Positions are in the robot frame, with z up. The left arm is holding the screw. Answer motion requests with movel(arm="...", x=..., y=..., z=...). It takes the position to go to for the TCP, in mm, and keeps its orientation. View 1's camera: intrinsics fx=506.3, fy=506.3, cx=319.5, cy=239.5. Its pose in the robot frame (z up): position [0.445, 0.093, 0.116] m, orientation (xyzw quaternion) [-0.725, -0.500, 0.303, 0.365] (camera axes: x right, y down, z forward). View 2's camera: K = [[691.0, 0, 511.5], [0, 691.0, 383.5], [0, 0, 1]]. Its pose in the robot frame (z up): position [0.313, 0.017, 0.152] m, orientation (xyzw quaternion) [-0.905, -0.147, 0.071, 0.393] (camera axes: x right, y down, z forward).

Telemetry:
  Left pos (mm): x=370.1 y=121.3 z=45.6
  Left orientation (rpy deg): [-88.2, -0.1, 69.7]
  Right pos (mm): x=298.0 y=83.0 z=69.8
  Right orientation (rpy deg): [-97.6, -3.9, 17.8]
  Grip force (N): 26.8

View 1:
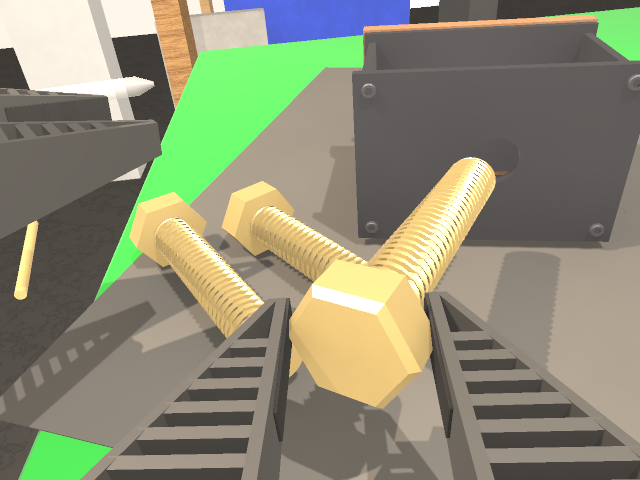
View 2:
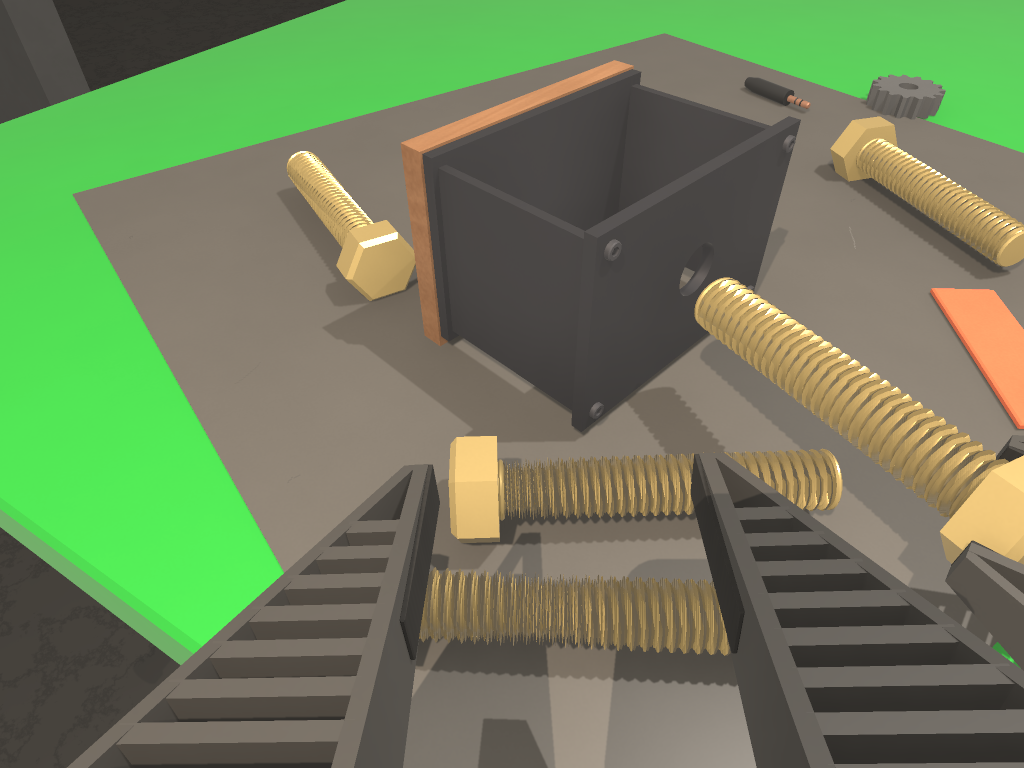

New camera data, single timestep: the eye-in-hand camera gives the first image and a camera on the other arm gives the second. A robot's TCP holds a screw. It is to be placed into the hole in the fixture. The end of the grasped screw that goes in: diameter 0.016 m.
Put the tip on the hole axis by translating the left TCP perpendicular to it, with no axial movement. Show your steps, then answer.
Now at x=370.1 y=121.3 z=45.6
Move by x=4.0 y=8.0 z=0.5
x: 370.1 + 4.0 = 374.1
y: 121.3 + 8.0 = 129.3
z: 45.6 + 0.5 = 46.1
=> movel(arm="left", x=374.1, y=129.3, z=46.1)
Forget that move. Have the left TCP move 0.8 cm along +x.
movel(arm="left", x=378.1, y=121.3, z=45.6)
